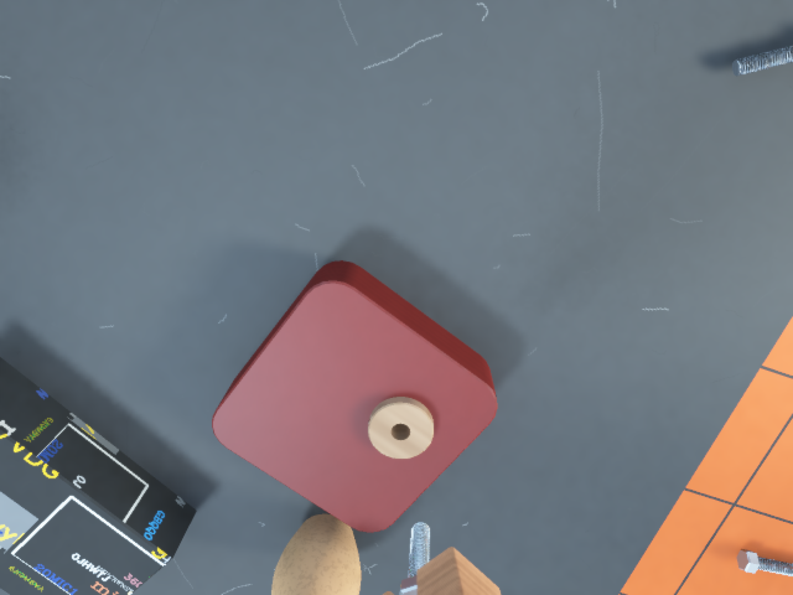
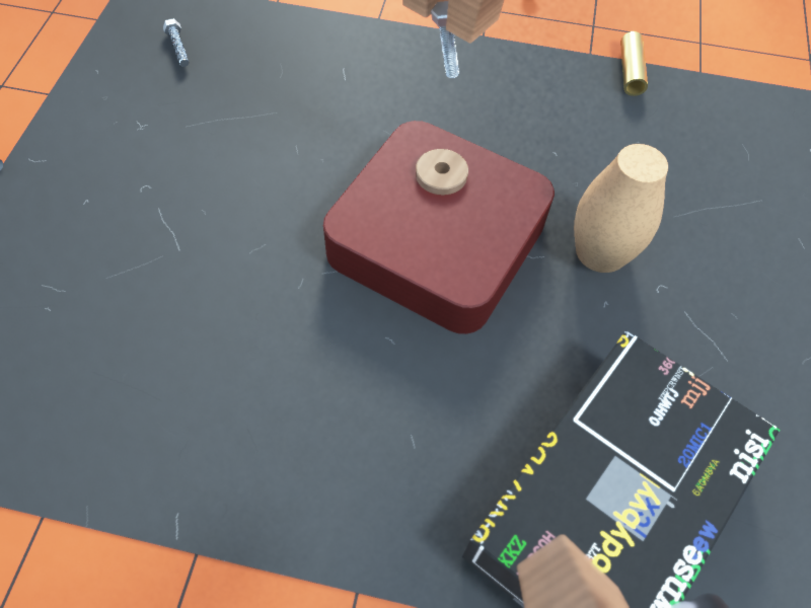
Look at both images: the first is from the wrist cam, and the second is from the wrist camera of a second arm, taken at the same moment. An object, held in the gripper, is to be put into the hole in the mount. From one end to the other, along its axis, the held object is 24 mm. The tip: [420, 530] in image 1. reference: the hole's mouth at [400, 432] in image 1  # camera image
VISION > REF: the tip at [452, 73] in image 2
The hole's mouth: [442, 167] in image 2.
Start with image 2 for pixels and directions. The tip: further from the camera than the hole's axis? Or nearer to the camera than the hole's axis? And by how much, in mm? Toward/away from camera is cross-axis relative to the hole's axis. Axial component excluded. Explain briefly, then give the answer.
Image 2: tip at [452, 73], hole at [442, 167]
Image 1: tip at [420, 530], hole at [400, 432]
Let g be the gap along the axis, d the offset away from image 2's camera, and s the offset to the right in image 2
s ≈ -0.1 mm
In image 2 it looks 27.8 mm out along the axis: 0.66 g + 0.75 d = 27.8
In image 1 it looks 5.5 mm across the axis (right is positive): 0.98 d - 0.19 s = 5.5
Solving: g = 35.8 mm, d = 5.6 mm
Final answer: 5.6 mm further
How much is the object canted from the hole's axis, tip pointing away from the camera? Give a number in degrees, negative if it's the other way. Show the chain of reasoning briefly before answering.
Tip at [452, 73]
20 mm back along its center line: [445, 20]
If it were straight, that would be at [458, 16]
The difference has a component of 3.7 px nearer to the camera
At about 2.41 px/mm, that's 3.7 / 2.41 = 1.5 mm
Its back end leans asin(1.5 / 20) = 4° that way, so its tip points further from the camera
Final answer: 4
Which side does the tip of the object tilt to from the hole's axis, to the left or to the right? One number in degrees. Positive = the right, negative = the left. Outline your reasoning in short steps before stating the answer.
Tip at [452, 73]
20 mm back along its center line: [445, 20]
If it were straight, that would be at [458, 16]
The difference has a component of 13.1 px to the left
At about 3.64 px/mm, that's 13.1 / 3.64 = 3.6 mm
Its back end leans asin(3.6 / 20) = 10° that way, so its tip points to the right
Final answer: 10
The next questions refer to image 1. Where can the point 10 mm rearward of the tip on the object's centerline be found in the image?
[419, 557]
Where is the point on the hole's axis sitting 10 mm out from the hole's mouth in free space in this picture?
[399, 453]
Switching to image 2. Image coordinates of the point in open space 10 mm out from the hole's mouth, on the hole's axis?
[444, 147]
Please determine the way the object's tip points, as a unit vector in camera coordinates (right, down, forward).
[0.17, 0.45, 0.88]
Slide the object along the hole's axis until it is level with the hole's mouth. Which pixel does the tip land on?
[443, 155]
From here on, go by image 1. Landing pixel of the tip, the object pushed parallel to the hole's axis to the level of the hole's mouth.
[420, 436]
